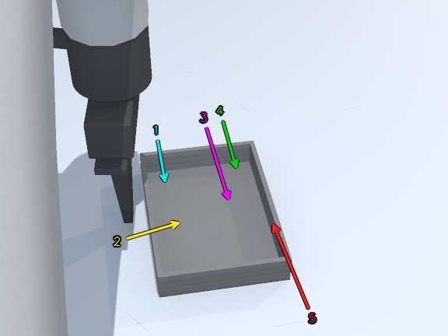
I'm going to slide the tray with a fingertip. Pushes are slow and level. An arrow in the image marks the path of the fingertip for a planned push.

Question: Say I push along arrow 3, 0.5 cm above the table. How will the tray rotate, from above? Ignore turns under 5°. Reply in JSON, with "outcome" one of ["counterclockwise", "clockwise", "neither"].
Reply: {"outcome": "clockwise"}
